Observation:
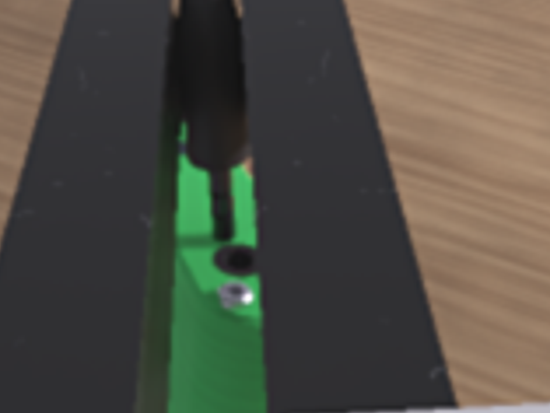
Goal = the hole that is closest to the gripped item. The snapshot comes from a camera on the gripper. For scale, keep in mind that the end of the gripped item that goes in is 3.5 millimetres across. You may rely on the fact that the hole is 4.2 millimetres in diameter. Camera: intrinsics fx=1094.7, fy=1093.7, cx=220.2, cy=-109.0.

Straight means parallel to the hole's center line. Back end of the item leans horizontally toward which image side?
Left

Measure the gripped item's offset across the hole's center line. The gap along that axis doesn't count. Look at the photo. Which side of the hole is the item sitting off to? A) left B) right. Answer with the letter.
A

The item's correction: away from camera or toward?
Toward the camera.

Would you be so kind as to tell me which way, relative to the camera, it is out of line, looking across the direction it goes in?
Away from the camera

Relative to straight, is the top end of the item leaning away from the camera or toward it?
It leans 2 degrees toward the camera.

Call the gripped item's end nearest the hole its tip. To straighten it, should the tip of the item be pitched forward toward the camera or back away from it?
The tip should be pitched forward toward the camera.

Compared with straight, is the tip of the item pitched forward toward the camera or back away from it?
The tip is pitched back away from the camera.
